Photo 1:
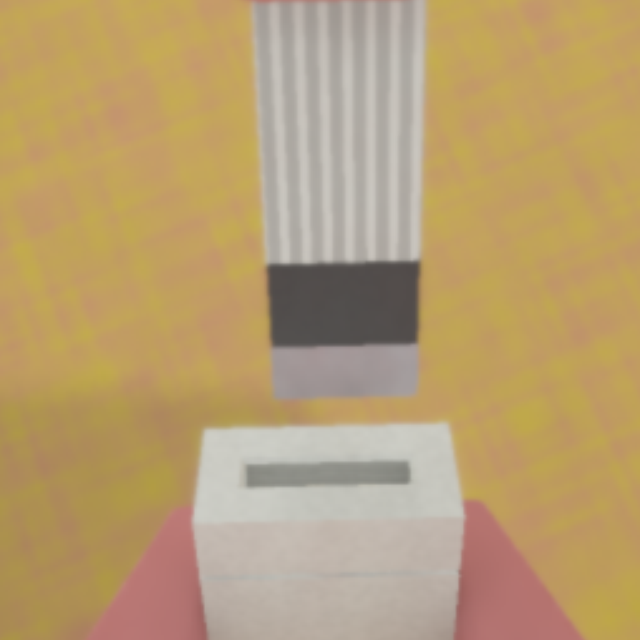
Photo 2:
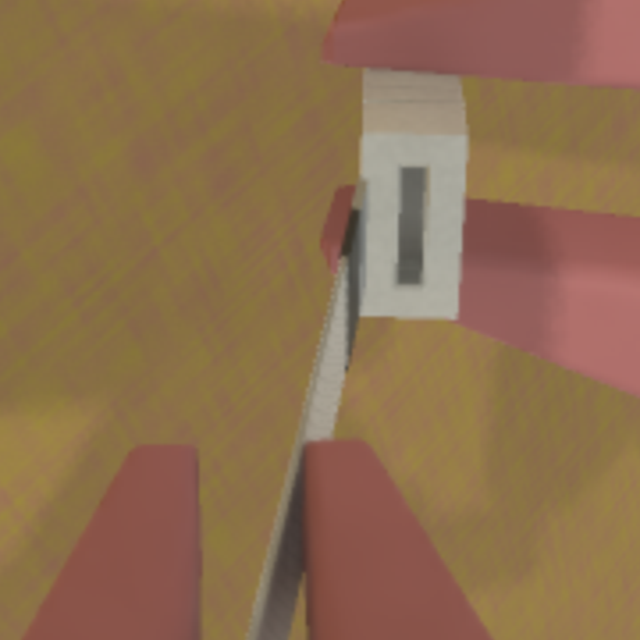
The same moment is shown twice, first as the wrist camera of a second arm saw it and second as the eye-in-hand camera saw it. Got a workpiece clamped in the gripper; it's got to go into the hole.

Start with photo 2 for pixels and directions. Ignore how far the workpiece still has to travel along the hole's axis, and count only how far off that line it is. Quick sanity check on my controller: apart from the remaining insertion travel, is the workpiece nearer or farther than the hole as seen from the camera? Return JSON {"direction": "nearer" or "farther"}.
{"direction": "nearer"}
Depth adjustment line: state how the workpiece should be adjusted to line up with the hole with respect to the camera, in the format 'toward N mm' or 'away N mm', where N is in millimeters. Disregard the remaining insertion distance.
away 1.4 mm
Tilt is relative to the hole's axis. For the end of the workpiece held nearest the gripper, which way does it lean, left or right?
left
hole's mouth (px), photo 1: (327, 470)
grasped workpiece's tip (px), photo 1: (345, 394)
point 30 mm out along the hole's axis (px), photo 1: (317, 25)
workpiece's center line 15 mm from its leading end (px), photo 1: (341, 185)
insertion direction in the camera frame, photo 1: [0.02, 0.85, 0.53]
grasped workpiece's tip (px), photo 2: (361, 234)
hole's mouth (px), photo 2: (411, 229)
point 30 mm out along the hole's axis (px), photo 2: (425, 521)
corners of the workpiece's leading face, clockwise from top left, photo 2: (358, 179), (368, 180), (365, 287), (355, 286)
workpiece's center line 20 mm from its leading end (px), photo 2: (320, 414)
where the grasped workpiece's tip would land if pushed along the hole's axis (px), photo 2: (362, 213)
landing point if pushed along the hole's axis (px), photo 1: (345, 426)
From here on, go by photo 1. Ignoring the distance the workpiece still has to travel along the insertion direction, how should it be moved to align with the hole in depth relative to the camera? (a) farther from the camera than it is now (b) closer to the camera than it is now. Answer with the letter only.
b
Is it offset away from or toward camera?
Away
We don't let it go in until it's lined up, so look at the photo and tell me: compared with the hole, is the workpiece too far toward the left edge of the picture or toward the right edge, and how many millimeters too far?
Toward the right edge, 1.2 mm
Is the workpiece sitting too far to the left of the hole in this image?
No
